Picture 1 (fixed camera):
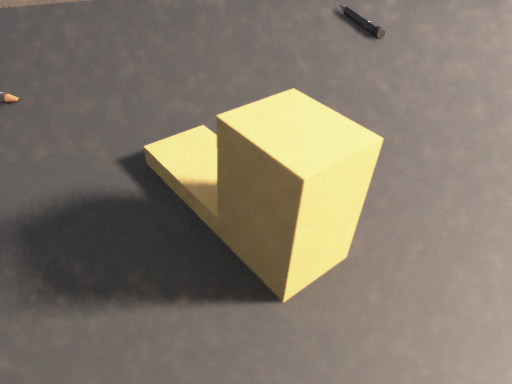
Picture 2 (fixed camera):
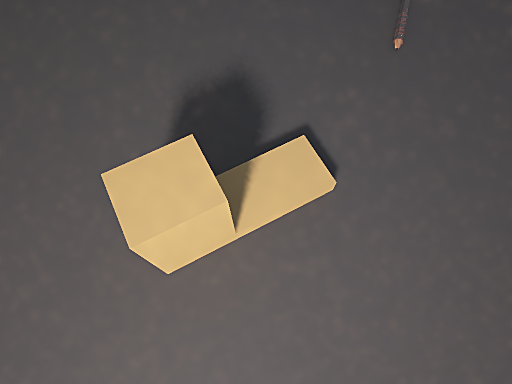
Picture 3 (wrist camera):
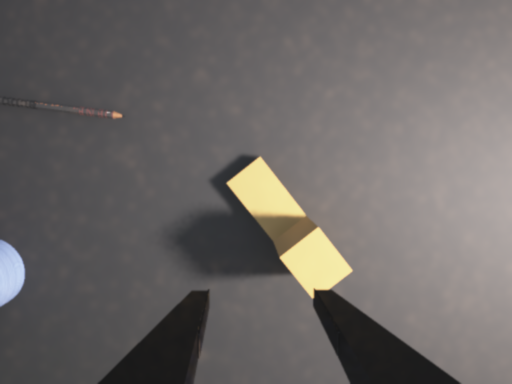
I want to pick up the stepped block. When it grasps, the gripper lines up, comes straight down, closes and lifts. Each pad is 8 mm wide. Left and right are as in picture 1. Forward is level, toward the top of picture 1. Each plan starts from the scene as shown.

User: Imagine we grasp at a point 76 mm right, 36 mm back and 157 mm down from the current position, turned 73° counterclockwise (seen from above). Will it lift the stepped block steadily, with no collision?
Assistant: No

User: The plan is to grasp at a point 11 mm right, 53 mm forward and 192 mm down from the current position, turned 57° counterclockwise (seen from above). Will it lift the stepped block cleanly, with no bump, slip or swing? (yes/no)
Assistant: no

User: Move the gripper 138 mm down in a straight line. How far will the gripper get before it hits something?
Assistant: All the way
